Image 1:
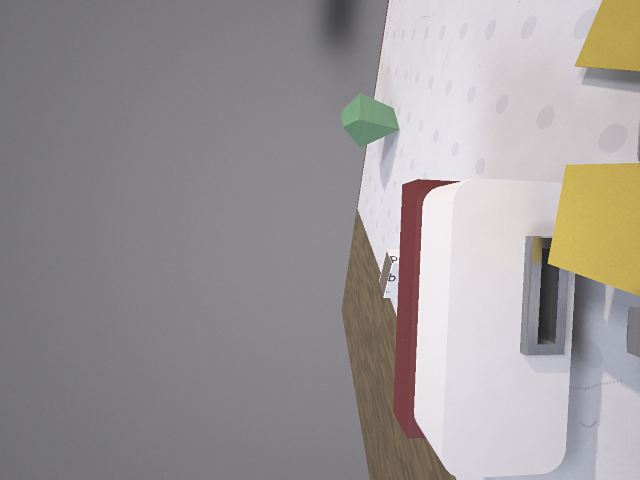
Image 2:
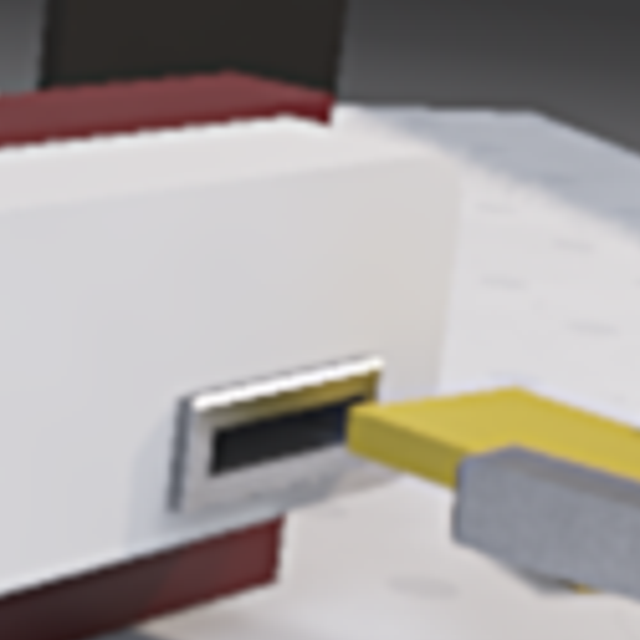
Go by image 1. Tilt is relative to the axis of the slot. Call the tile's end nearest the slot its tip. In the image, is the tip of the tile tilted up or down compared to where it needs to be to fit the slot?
up

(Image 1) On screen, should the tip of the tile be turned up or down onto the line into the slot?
down

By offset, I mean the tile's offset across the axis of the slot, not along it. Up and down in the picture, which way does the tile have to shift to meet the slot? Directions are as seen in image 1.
Down

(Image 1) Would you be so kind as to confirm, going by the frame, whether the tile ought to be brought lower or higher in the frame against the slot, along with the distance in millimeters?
Lower, 28.6 mm

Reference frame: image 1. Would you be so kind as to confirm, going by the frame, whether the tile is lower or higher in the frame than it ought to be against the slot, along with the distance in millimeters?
Higher, 28.6 mm
